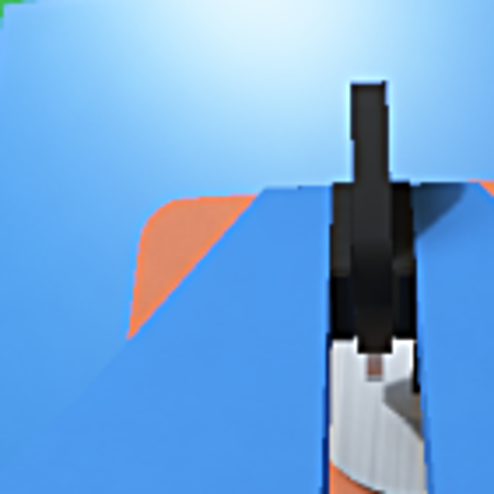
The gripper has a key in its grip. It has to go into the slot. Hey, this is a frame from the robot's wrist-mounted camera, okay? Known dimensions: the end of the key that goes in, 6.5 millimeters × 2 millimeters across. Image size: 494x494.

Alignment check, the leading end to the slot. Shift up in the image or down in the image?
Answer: up
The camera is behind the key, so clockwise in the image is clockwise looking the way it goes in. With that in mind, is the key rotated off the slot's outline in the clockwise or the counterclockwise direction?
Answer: It's rotated off in the counterclockwise direction.
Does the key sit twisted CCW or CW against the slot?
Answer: It sits twisted 6° CCW.
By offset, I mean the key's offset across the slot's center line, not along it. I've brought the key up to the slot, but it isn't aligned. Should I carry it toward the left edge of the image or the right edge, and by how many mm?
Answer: The right edge, 5.0 mm
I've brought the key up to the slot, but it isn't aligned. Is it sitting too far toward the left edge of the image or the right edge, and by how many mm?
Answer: The left edge, 5.0 mm
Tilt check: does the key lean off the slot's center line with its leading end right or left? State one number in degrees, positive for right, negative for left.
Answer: -18
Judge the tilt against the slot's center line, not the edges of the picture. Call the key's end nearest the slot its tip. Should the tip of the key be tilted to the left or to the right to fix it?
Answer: The tip should be tilted to the right.
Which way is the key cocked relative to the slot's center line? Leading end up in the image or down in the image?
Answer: down
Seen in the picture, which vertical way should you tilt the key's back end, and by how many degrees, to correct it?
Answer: Down, 3°
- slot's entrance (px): (422, 366)
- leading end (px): (375, 373)
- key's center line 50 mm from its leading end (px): (371, 190)
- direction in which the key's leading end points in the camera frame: [0.07, 0.32, 0.94]
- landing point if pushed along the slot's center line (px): (381, 377)
